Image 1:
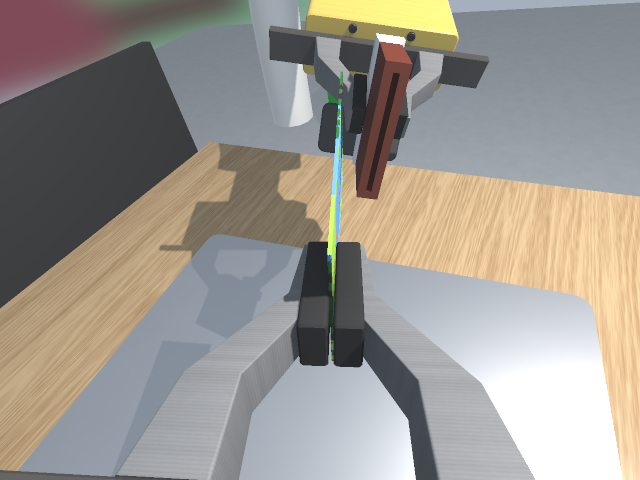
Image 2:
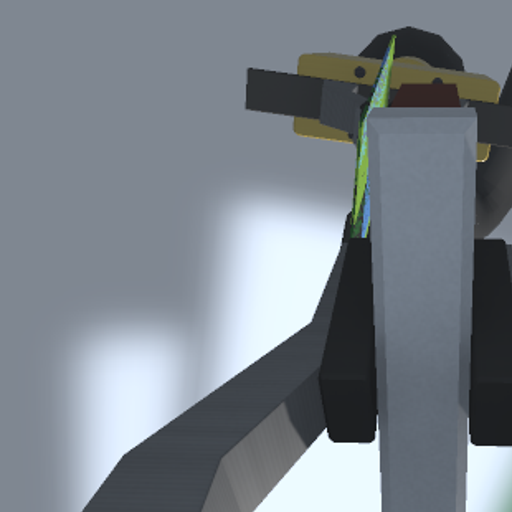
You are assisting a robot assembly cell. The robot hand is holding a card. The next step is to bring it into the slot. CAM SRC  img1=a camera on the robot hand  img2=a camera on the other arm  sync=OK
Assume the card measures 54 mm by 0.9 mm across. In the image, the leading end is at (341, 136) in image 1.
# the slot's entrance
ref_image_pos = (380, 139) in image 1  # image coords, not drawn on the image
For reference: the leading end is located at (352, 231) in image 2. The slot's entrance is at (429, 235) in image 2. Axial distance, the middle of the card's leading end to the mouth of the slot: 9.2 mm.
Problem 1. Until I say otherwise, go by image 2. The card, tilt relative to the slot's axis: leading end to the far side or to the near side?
Far side

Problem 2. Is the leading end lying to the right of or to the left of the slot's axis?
Left

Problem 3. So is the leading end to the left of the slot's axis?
Yes

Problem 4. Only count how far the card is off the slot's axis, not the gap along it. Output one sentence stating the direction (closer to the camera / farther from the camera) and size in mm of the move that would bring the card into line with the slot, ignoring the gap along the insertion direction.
Move it 7.0 mm closer to the camera.

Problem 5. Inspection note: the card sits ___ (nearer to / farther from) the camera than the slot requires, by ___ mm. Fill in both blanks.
Farther from, 7.0 mm

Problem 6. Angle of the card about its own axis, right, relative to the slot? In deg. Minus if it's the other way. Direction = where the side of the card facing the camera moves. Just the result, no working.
8

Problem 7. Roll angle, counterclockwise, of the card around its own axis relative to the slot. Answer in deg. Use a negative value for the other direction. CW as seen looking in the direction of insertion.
8

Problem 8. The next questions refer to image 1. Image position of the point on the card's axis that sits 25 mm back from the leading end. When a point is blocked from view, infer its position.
(339, 173)

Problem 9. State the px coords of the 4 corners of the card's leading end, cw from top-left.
(340, 74), (343, 74), (342, 183), (340, 183)

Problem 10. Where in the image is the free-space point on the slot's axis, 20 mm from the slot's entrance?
(384, 160)

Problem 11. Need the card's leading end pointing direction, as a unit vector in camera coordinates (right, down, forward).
[0.07, -0.75, 0.66]

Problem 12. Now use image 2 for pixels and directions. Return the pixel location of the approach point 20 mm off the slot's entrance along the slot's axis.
(430, 205)

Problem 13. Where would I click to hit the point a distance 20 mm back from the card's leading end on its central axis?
(362, 193)

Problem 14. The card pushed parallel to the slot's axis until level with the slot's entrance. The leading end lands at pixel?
(346, 246)

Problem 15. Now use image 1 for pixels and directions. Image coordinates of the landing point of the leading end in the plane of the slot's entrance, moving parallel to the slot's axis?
(341, 127)
